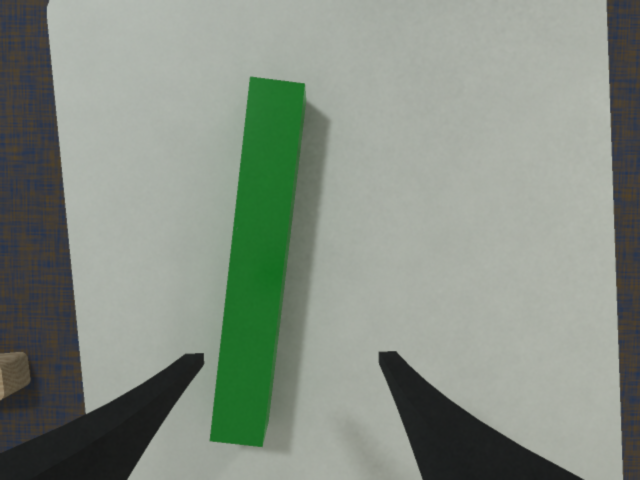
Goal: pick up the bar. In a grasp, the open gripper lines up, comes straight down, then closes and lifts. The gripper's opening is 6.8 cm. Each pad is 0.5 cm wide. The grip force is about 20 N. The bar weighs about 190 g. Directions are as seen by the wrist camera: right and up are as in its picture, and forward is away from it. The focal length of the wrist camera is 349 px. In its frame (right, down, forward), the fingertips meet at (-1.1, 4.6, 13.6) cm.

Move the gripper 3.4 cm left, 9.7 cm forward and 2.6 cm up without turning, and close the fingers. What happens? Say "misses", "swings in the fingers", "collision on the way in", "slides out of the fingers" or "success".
success
